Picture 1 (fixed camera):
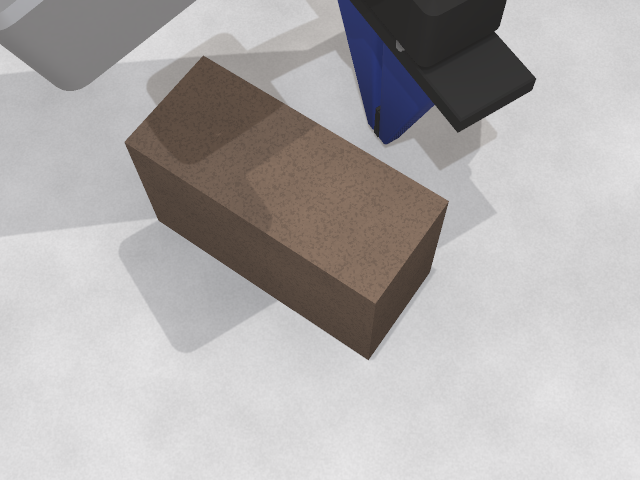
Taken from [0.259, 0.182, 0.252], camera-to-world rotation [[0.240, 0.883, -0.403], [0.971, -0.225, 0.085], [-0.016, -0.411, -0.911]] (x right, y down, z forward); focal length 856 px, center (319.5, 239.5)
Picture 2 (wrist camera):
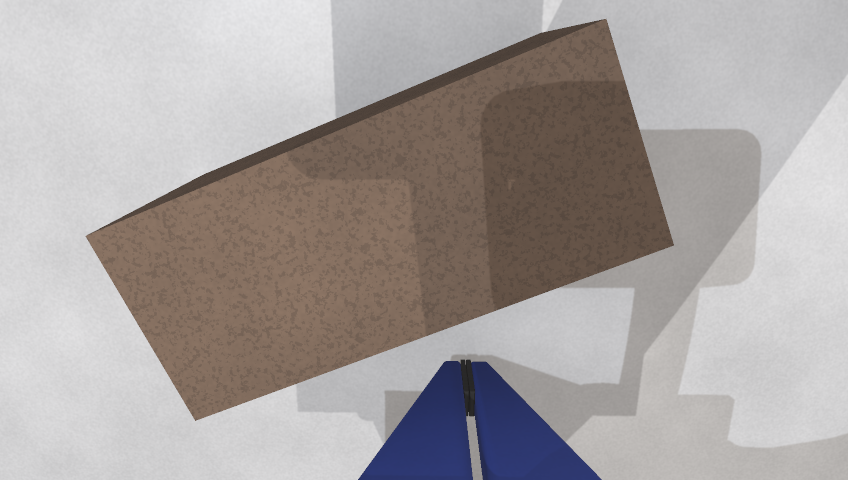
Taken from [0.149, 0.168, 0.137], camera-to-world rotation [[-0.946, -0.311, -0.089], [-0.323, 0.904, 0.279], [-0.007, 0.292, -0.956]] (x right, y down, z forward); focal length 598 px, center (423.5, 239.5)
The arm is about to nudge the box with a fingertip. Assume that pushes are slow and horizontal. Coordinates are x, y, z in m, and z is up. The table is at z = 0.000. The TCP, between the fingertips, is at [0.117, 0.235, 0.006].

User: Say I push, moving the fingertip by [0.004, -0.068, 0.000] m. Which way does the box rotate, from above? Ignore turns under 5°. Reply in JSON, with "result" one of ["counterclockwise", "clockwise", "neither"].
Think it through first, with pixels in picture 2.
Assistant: The push goes from [465, 370] to [557, 97].
In picture 2, it goes mostly up.
The center of mass is at [389, 202]. Projected to the push's height, it's at [394, 182].
The push's line passes right of the center of mass.
Pushing up, right of the center of mass, turns it counterclockwise.
Answer: {"result": "counterclockwise"}
